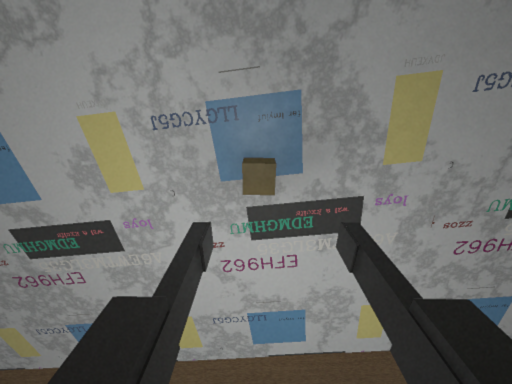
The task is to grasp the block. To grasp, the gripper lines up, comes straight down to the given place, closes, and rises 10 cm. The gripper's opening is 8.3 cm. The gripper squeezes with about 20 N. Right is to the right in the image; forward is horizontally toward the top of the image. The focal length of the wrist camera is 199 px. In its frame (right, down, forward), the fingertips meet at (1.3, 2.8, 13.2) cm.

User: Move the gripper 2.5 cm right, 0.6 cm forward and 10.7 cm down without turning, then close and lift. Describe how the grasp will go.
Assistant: A finger hits the block on the way in.

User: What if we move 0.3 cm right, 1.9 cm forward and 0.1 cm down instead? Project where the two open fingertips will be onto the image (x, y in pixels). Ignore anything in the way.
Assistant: (215, 207) and (347, 208)

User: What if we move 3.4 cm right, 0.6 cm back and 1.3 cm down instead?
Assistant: (262, 229) and (376, 230)
